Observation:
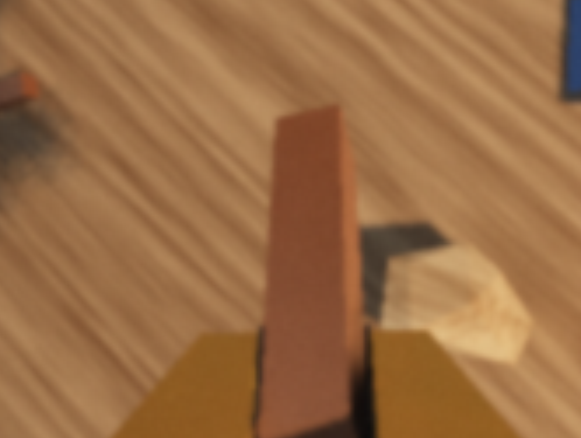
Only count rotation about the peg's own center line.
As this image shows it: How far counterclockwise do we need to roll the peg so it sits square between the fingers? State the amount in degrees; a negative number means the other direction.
-13
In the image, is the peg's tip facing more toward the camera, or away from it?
Away
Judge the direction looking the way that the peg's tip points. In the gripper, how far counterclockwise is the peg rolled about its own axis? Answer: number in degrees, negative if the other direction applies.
13
